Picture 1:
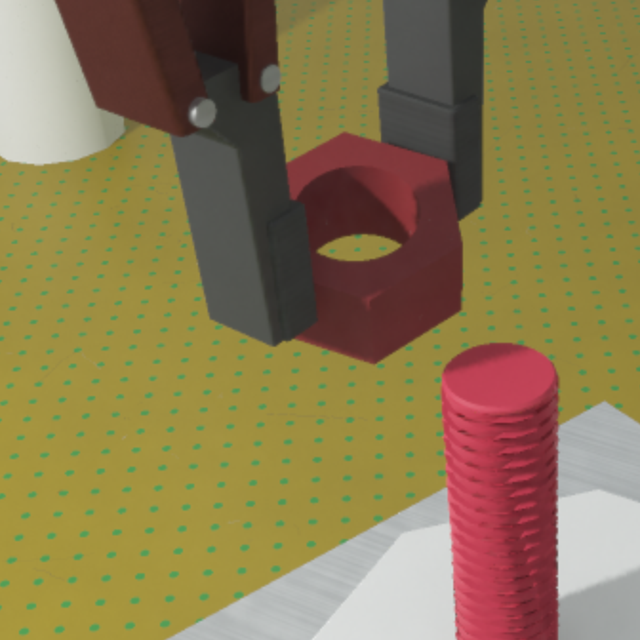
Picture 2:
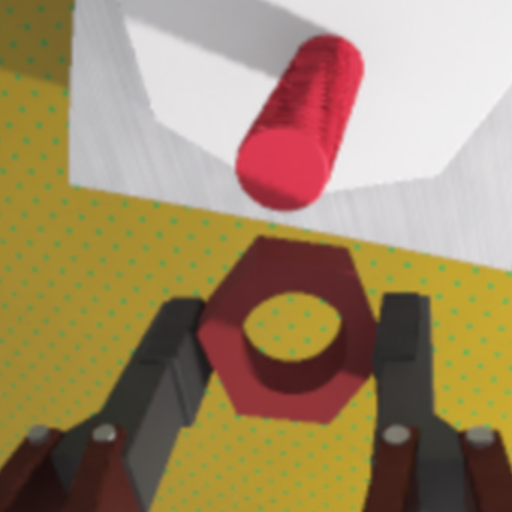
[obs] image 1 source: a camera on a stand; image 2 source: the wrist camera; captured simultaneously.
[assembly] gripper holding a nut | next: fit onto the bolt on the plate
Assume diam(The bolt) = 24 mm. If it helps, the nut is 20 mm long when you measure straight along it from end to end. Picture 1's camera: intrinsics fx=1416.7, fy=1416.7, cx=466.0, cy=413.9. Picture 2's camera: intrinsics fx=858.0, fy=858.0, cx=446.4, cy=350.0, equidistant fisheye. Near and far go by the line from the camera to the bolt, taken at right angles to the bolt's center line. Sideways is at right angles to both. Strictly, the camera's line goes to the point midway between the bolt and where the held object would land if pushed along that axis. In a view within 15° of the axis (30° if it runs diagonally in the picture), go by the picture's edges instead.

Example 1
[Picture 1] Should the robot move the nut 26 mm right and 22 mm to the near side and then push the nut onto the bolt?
Not yet. Swing the nut's rear end 18 deg to the far side, pivoting on its leading end. Then make that move, and slide it straight on.

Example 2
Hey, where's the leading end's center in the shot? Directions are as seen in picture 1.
(361,279)

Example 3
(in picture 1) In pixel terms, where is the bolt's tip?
(499,373)

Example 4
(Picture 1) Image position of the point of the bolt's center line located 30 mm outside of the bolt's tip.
(495,243)

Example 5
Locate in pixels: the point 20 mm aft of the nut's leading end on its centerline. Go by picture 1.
(356,213)

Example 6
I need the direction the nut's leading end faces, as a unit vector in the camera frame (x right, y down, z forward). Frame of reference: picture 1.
[-0.01, 0.57, 0.82]

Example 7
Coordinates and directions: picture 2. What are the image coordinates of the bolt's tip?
(280,170)

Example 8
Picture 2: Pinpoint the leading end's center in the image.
(291,314)

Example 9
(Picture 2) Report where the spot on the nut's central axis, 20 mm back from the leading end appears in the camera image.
(293,344)

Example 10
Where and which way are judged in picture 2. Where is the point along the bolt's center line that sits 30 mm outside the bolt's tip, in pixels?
(254,230)

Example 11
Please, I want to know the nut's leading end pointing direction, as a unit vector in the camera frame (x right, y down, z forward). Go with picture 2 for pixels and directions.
[-0.19, -0.38, 0.90]

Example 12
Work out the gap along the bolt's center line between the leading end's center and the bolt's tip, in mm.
10 mm

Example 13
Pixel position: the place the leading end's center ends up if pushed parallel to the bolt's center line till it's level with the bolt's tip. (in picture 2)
(298,292)

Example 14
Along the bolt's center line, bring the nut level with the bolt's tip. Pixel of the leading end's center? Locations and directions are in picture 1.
(365,320)
